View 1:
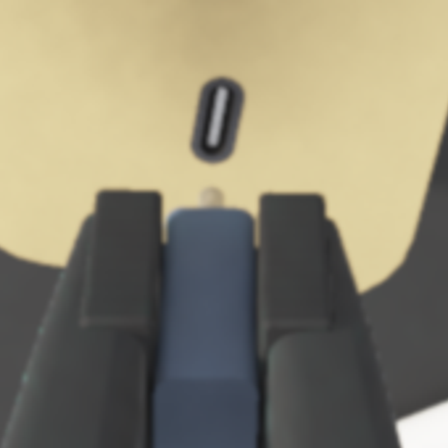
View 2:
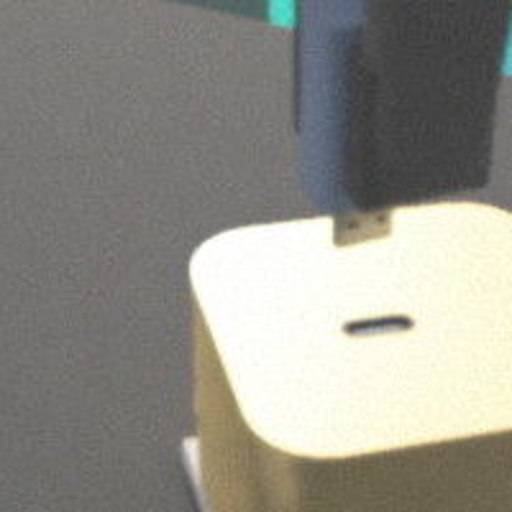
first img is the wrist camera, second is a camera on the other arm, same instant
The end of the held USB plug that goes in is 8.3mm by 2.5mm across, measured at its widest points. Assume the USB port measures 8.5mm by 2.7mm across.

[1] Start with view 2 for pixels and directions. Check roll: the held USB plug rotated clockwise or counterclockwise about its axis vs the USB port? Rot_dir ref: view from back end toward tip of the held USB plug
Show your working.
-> Across its tip, its midline runs from (331, 247) to (392, 233)
Matched to the USB port, that would run from (329, 244) to (394, 235)
So it's rolled about 8° counterclockwise
Final answer: Counterclockwise

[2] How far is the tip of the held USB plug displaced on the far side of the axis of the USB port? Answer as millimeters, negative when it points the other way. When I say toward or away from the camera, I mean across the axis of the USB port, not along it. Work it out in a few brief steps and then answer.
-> View 2: tip at (361, 240), USB port at (378, 325)
View 1: tip at (211, 220), USB port at (217, 121)
Let g be the gap along the axis, d the offset away from view 2's camera, and s the offset to the right in view 2
s ≈ -2.7 mm
In view 2 it looks 10.1 mm out along the axis: 0.8 g + 0.6 d + 0.01 s = 10.1
In view 1 it looks -0.3 mm across the axis (right is positive): -0.89 d + 0.46 s = -0.3
Solving: g = 13.5 mm, d = -1.1 mm
Final answer: -1.1

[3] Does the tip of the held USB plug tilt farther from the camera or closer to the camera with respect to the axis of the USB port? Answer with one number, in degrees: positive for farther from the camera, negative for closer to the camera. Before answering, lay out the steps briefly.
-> If it were straight, the held USB plug would be seen about 56° from end-on
It's seen about 55° from end-on
Its back end leans 56 - 55 = 1° closer to the camera, so its tip points farther from the camera
Final answer: 1

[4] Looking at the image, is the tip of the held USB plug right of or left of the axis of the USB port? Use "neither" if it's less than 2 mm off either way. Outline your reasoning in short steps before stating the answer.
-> Tip at (361, 240), USB port at (378, 325)
Gap along the axis ≈ 13.4 mm
Pushed straight in, it lands at (356, 329)
Its miss has a component of 21.2 px left
Scale that way ≈ 7.88 px/mm
Offset = 21.2 / 7.88 = 2.7 mm
Final answer: Left
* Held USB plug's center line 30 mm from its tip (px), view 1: (205, 442)
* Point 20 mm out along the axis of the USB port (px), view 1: (214, 236)
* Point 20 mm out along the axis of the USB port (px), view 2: (387, 189)
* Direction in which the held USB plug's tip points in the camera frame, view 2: [-0.05, 0.69, 0.72]
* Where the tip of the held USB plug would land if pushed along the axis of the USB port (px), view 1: (213, 144)
